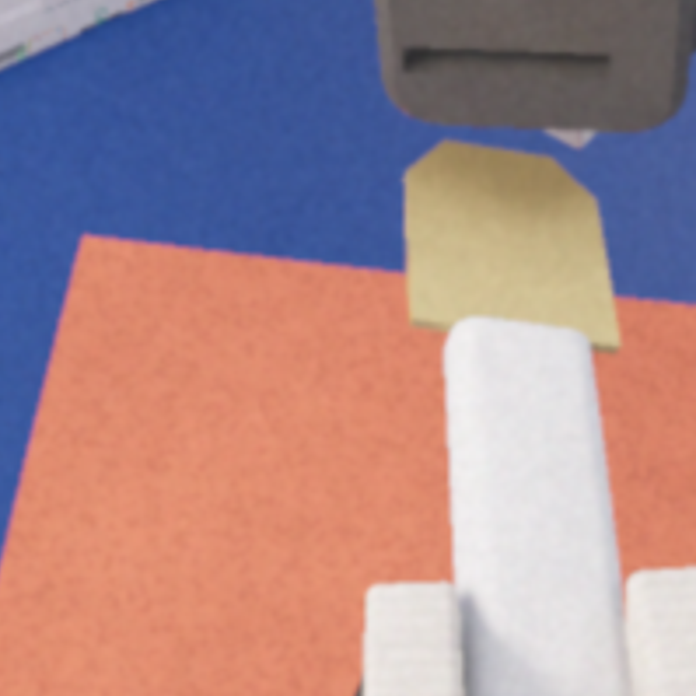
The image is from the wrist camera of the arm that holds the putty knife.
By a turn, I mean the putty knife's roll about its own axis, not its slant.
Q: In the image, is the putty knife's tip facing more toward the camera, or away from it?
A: Away

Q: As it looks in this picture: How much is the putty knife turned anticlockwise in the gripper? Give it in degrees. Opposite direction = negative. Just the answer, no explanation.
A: -15
